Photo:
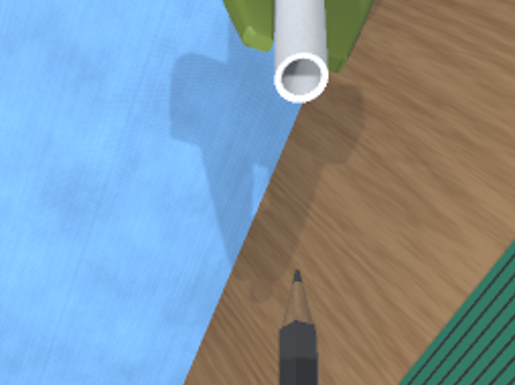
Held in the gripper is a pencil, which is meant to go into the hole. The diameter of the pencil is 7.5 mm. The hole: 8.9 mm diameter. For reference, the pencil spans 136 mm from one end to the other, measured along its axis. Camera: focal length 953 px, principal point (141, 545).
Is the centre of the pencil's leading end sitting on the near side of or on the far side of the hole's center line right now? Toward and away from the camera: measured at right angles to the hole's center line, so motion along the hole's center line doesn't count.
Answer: Near side

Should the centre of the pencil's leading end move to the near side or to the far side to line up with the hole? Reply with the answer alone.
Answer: Far side

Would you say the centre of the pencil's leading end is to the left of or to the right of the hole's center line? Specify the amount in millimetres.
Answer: Left, 1.7 mm

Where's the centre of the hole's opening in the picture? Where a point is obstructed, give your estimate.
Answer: (301, 78)

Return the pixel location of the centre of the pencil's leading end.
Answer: (297, 270)

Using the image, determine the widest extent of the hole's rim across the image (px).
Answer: 40 px

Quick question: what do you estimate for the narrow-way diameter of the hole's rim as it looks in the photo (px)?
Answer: 35 px

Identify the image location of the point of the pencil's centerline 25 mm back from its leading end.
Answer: (298, 369)

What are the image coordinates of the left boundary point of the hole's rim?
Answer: (281, 80)

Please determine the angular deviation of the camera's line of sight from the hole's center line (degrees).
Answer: 32 deg

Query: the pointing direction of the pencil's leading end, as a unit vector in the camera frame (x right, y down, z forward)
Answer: [0.08, -0.85, 0.52]

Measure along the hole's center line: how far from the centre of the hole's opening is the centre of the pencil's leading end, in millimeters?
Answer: 67.1 mm

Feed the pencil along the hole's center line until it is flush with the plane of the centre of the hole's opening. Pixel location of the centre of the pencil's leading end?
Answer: (293, 63)

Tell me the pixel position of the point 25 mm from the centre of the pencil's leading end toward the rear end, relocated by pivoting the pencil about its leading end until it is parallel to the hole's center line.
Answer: (299, 369)
